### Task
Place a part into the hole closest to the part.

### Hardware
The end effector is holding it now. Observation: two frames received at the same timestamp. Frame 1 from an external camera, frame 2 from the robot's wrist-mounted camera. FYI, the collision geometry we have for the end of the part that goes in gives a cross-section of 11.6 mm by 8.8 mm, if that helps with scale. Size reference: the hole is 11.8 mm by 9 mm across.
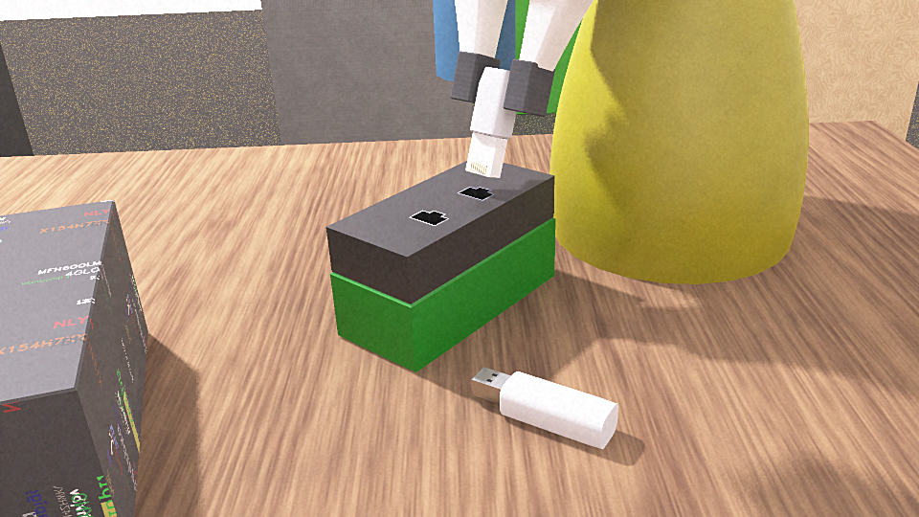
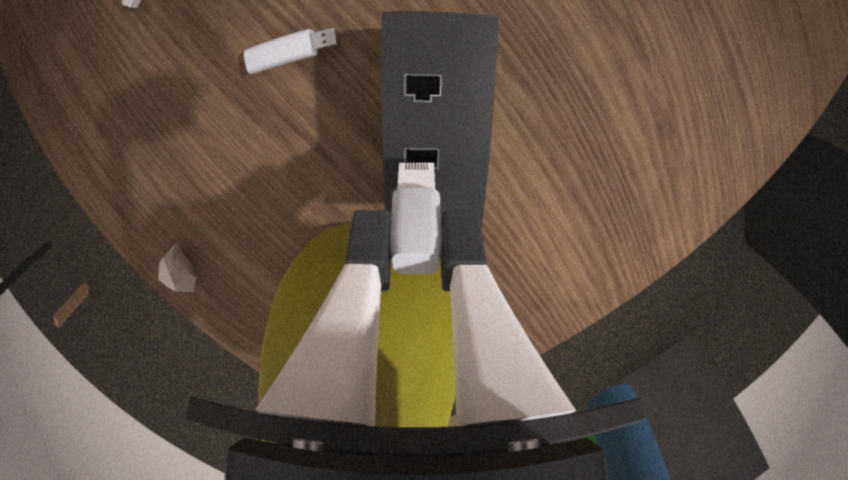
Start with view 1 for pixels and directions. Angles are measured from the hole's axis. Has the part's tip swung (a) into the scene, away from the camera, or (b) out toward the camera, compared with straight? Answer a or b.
b

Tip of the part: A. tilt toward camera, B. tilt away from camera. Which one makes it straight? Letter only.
B

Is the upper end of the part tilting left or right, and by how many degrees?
Right, 13 degrees

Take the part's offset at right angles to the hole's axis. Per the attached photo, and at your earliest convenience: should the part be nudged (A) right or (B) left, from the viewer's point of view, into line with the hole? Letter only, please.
B

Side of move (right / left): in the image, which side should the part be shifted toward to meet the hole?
Left
